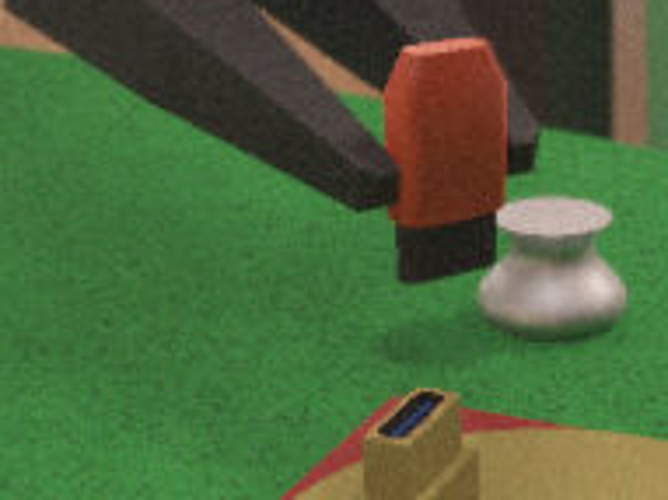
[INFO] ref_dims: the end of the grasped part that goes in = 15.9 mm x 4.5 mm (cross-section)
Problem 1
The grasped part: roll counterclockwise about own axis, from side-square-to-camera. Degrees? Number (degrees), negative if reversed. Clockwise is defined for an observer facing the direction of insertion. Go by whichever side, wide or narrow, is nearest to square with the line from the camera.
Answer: +35
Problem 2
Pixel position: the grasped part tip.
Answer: (446, 271)
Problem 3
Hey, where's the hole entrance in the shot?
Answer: (411, 414)
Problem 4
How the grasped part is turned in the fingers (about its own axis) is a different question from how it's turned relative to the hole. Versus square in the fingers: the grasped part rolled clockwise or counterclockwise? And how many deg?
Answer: 3 degrees counterclockwise
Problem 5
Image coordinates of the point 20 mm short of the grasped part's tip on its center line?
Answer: (446, 138)
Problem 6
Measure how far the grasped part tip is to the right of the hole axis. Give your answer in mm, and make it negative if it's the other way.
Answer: +6.0
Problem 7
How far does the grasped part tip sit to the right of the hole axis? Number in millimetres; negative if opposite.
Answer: +6.0
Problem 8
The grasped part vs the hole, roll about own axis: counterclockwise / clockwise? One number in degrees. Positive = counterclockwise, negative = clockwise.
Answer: -31
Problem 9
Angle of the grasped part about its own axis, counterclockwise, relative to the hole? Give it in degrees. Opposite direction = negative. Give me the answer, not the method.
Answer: -31
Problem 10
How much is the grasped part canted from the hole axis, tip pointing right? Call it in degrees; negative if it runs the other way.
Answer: -2
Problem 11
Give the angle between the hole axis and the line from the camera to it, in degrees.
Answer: 64
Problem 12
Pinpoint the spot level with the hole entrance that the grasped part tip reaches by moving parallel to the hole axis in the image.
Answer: (451, 408)
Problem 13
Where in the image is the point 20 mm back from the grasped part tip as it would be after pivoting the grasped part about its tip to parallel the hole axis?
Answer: (441, 138)
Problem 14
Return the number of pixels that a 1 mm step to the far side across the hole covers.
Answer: 2.9
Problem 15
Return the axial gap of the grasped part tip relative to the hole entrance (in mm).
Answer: 21.9
